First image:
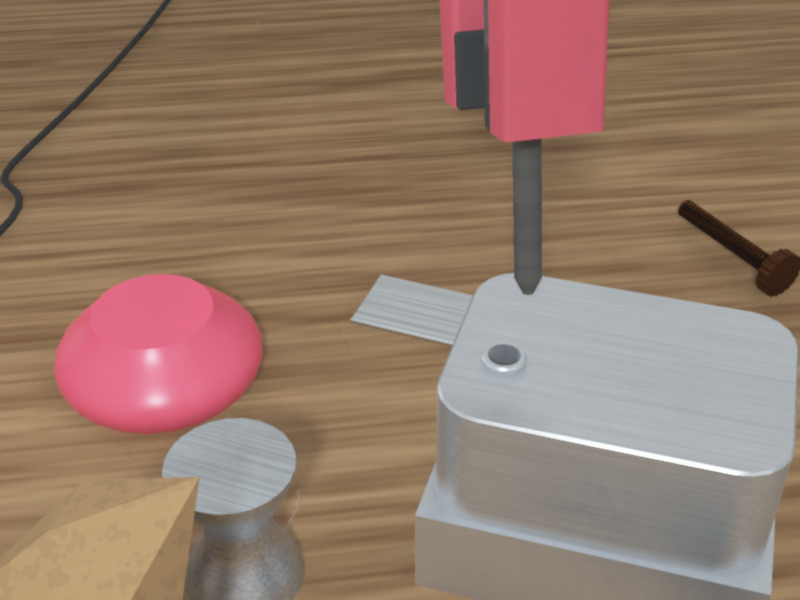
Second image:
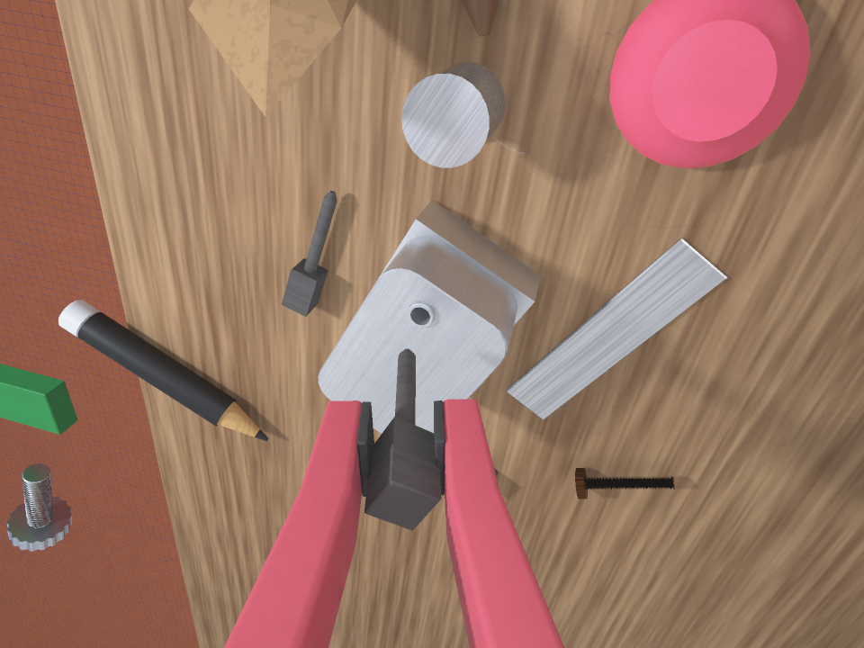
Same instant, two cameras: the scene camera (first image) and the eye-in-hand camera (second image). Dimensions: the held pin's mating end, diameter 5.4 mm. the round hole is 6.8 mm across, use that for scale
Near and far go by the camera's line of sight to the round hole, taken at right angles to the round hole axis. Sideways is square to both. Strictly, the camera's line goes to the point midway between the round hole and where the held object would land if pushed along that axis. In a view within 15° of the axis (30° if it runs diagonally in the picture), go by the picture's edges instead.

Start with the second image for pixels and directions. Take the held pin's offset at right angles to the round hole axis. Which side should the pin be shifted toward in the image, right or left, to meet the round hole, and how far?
Left, 1.7 mm

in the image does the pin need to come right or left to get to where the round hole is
left

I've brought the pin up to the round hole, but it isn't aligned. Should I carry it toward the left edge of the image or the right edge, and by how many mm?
The left edge, 1.7 mm

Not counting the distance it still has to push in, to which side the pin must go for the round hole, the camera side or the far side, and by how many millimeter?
To the camera side, 3.8 mm.

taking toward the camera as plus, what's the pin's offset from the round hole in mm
-3.8 mm

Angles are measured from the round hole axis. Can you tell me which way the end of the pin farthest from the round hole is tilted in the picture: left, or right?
Right

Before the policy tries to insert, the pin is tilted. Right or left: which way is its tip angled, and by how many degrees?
Left, 15 degrees
